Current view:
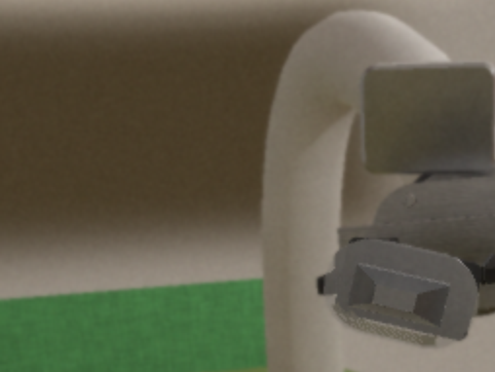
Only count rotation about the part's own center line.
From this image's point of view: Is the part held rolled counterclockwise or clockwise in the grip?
Clockwise
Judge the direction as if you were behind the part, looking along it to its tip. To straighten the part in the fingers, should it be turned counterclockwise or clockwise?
Clockwise
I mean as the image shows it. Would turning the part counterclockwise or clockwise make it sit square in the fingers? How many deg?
17° counterclockwise
